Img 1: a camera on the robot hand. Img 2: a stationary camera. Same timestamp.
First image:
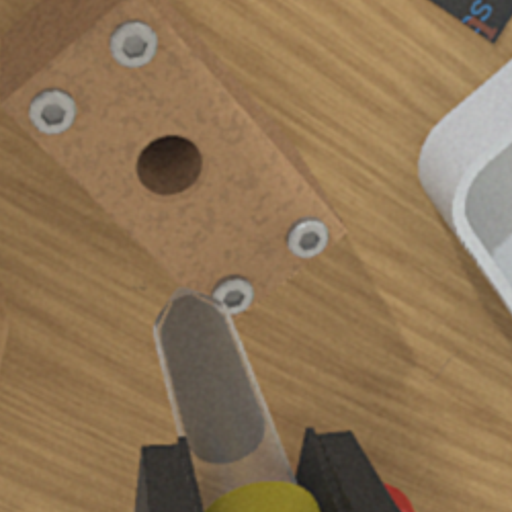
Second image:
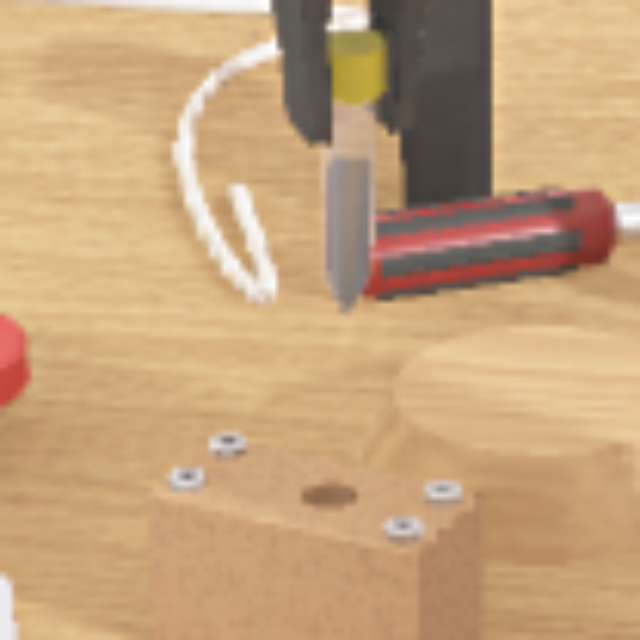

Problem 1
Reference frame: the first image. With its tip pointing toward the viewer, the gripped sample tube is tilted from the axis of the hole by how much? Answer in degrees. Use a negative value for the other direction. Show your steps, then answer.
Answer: Tip at (181, 294)
30 mm back along its center line: (229, 442)
If it were straight, that would be at (229, 462)
The difference has a component of 18.6 px toward the viewer
At about 7.27 px/mm, that's 18.6 / 7.27 = 2.6 mm
Its tail end leans asin(2.6 / 30) = 5° that way, so its tip points away from the viewer
=> -5
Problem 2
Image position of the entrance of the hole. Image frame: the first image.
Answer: (170, 168)
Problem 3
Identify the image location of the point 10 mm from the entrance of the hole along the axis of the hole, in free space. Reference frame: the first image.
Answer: (181, 198)
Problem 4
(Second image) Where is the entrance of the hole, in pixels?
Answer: (330, 492)
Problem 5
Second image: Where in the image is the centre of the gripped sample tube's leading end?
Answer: (346, 312)
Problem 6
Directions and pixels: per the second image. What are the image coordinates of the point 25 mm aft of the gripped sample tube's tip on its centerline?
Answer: (349, 184)
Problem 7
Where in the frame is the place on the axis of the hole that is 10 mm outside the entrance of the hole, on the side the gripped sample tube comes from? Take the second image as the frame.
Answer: (329, 442)
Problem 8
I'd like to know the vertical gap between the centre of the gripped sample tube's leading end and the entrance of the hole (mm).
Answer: 34.5 mm
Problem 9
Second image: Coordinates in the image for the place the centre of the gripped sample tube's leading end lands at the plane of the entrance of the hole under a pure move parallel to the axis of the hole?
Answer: (349, 488)
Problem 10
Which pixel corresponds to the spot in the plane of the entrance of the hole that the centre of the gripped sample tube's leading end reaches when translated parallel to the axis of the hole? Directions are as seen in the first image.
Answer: (145, 169)
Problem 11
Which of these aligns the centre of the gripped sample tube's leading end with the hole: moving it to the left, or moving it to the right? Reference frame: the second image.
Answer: left
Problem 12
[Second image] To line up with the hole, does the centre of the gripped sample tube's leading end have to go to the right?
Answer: no
